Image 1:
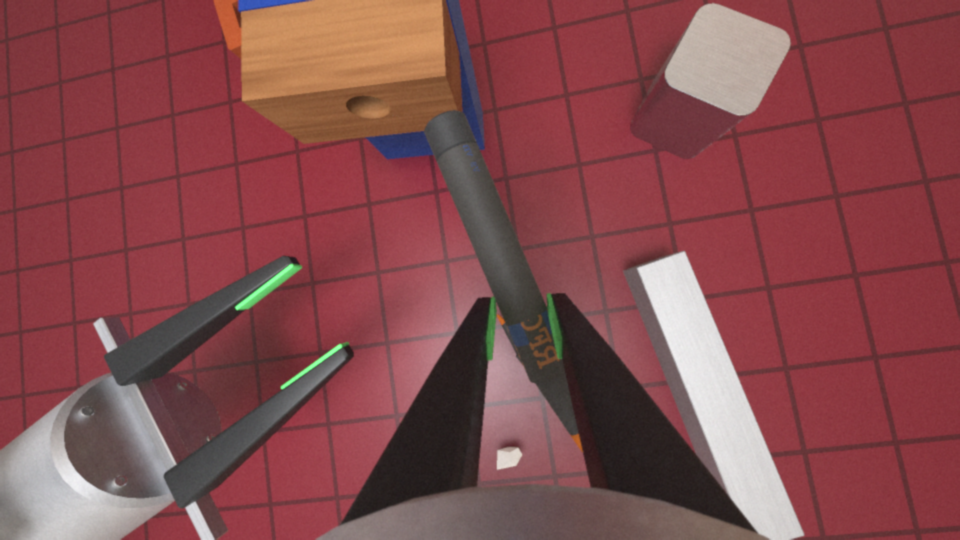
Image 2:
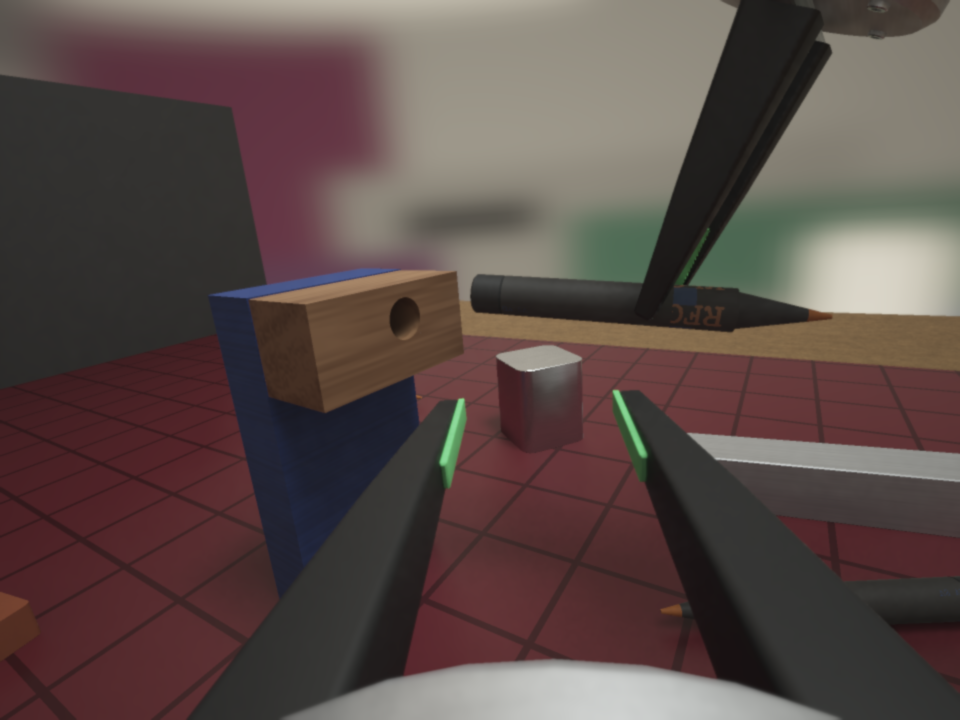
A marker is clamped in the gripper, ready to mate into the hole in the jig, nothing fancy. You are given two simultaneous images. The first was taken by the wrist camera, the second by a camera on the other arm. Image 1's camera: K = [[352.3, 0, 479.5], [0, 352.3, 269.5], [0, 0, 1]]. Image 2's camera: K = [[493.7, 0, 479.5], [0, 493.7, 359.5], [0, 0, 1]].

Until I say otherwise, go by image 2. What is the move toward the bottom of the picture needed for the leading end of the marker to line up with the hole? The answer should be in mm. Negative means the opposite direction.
13.1

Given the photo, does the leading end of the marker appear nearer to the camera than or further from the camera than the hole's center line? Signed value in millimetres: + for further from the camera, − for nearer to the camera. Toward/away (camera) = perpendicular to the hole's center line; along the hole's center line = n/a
31.3

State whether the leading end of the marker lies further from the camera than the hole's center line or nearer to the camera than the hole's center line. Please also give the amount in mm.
31.3 mm further

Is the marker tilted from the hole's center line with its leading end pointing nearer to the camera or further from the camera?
Nearer

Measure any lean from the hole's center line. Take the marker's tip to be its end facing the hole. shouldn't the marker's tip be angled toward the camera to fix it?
no

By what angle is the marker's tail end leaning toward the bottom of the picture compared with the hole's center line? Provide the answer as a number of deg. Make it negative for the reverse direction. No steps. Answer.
0
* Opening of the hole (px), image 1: (368, 107)
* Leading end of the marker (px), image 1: (443, 122)
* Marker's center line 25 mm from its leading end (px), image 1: (468, 179)
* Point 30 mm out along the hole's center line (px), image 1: (370, 176)
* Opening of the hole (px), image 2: (405, 318)
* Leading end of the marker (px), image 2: (475, 293)
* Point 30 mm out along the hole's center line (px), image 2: (459, 323)
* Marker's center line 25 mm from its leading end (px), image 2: (529, 296)
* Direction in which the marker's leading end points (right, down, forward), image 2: [-0.96, -0.10, 0.28]
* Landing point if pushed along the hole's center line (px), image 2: (453, 292)
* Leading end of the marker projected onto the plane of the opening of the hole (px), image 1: (442, 91)

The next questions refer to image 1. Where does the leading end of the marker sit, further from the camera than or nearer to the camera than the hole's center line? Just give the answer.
Nearer

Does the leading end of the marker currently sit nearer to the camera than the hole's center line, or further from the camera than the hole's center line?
Nearer
